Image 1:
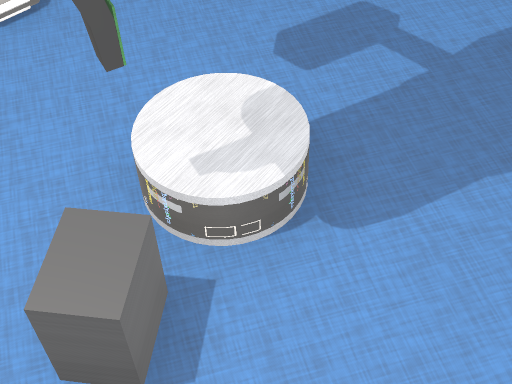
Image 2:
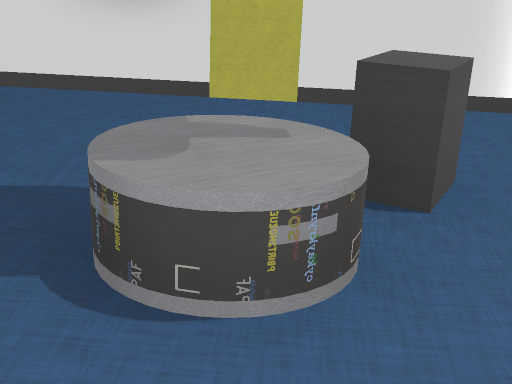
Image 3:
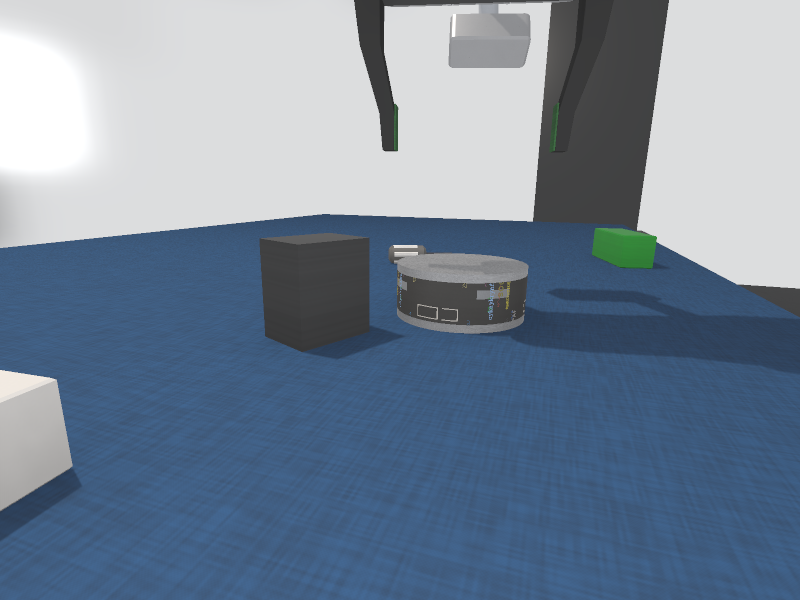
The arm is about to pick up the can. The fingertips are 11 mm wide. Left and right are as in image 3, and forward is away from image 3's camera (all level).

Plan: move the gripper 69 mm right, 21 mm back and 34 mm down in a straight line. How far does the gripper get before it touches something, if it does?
All the way
